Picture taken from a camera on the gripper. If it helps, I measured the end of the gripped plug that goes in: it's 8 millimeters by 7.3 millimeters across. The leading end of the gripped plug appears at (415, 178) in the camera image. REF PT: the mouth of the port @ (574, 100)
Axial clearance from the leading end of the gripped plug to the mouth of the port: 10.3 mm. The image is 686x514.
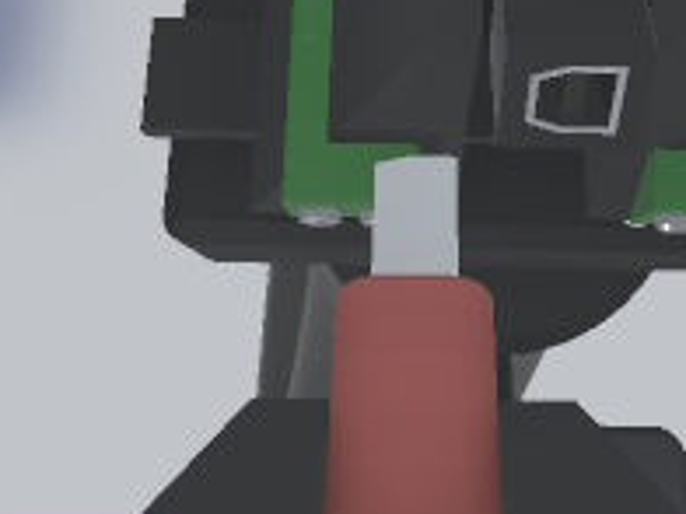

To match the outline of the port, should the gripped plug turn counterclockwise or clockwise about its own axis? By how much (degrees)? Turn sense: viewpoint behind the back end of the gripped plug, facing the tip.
clockwise, 2°
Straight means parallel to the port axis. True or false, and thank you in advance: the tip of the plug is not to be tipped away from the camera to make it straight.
False
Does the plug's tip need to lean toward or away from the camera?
It needs to lean away from the camera.
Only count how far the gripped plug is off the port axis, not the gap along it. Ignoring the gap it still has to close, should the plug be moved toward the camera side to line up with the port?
No
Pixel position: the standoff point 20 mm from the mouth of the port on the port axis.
(600, 285)
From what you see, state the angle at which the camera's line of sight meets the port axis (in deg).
51°
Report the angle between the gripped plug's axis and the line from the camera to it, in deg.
59°
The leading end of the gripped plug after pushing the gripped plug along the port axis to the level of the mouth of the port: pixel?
(415, 90)
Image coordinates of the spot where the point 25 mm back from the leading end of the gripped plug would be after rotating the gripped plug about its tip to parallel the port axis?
(415, 461)
